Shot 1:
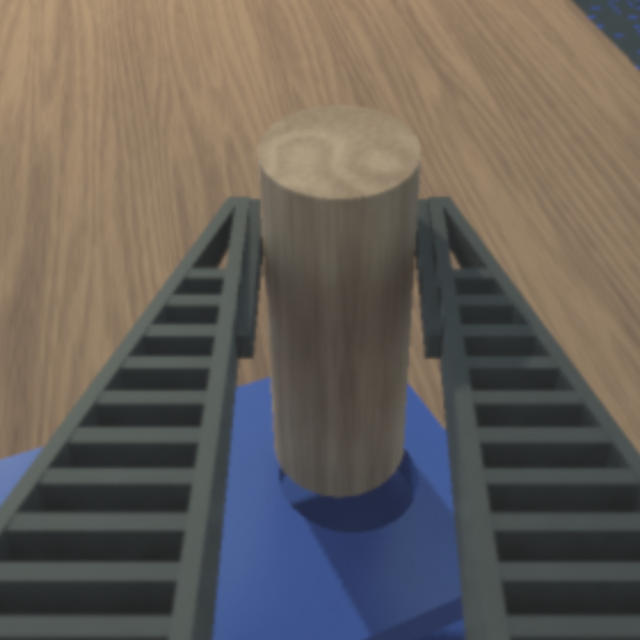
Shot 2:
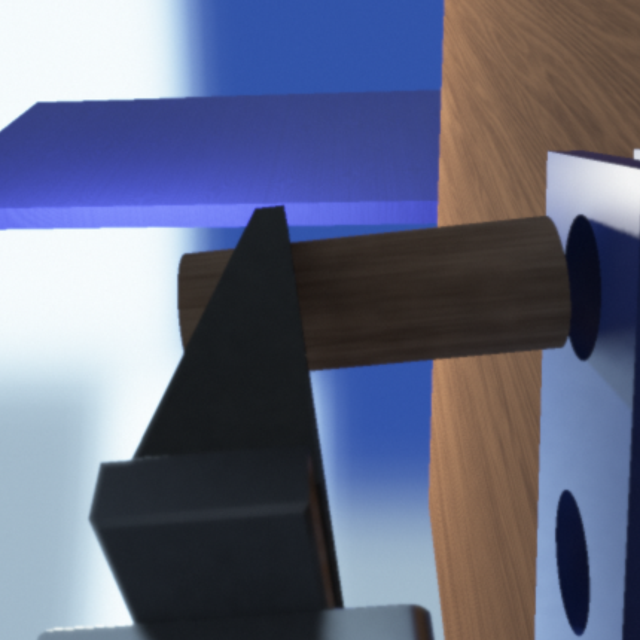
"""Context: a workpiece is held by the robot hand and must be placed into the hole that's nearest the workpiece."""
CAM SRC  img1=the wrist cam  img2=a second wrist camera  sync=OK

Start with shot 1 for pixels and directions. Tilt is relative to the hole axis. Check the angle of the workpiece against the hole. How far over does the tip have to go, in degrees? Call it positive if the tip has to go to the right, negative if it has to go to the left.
-4°
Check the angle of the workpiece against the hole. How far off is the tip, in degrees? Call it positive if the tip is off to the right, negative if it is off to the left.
+4°
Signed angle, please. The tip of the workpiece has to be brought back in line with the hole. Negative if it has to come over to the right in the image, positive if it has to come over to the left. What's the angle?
4°
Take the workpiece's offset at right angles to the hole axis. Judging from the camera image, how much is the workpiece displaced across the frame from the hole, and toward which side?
2.2 mm toward the left
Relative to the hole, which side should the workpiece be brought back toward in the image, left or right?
Right
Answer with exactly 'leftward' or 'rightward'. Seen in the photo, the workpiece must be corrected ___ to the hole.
rightward
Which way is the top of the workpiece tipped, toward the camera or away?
toward
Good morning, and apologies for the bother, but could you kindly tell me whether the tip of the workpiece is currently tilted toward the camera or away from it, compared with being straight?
Away
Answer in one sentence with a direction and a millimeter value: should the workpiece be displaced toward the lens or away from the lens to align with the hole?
It should be displaced 3.7 mm toward the lens.
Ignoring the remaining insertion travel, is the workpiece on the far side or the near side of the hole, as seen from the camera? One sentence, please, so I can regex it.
It is on the far side.
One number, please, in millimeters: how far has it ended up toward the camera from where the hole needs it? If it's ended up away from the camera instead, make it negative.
-3.7 mm
